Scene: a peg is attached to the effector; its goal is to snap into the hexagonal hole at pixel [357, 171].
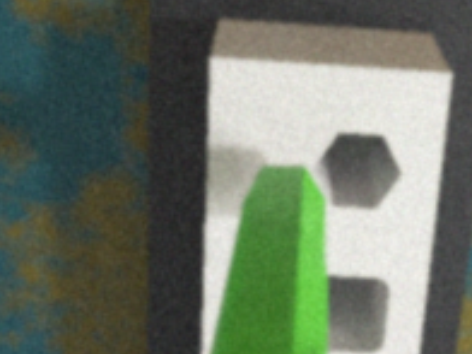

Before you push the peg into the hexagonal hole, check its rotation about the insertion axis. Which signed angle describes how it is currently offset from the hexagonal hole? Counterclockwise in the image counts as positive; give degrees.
+5°
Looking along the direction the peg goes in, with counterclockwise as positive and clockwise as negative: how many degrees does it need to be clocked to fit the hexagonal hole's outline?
-5°
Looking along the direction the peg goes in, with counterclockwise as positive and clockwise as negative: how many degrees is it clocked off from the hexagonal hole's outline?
5°
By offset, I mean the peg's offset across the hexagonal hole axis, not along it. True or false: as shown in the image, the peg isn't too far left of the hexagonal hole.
False
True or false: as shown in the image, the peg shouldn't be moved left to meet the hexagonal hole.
True
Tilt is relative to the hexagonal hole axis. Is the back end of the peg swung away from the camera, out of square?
No
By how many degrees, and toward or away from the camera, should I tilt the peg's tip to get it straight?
4 degrees, toward the camera.
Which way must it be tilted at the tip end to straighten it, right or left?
left
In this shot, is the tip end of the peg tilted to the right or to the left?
It's tilted to the right.
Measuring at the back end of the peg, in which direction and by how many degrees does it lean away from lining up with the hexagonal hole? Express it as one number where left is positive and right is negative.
+2°
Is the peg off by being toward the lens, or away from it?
Away from the lens, 0.8 mm.
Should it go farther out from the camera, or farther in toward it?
Farther in toward the camera, 0.8 mm.
